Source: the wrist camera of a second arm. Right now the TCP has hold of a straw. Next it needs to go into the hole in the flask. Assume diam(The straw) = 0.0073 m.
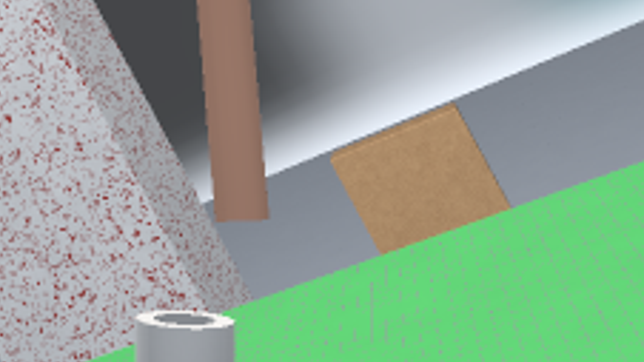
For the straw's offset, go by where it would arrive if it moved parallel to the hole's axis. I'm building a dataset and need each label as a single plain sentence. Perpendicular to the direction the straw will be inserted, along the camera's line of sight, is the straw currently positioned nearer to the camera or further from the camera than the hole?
It is positioned further from the camera.
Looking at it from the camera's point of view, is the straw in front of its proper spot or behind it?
behind
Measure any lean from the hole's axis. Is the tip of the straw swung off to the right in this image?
Yes.
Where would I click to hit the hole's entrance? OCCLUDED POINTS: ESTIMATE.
[184, 319]
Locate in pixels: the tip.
[242, 220]
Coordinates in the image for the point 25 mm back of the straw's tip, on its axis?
[226, 43]
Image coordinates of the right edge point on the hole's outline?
[215, 320]
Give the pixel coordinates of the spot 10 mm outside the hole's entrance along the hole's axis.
[183, 241]
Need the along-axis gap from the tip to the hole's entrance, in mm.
12 mm
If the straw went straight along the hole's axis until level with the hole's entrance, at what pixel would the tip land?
[243, 310]
